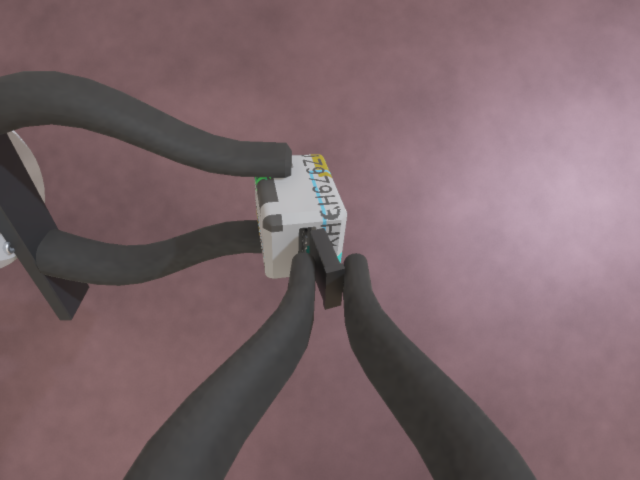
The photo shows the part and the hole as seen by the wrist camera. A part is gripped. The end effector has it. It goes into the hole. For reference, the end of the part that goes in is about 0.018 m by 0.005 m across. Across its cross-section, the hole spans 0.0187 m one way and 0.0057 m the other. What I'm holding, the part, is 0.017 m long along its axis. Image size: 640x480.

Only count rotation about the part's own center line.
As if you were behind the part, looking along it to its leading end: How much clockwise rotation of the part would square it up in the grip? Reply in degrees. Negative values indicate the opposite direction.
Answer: -1
